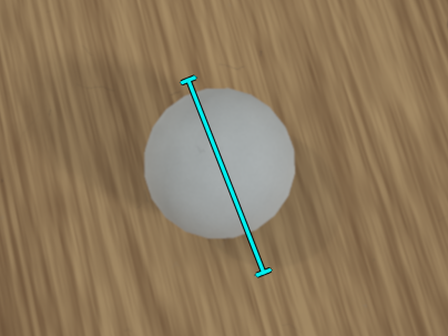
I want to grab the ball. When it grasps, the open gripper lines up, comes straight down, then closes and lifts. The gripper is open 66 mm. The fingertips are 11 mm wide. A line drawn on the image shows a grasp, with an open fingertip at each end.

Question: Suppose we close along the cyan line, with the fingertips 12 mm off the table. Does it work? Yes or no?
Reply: Yes
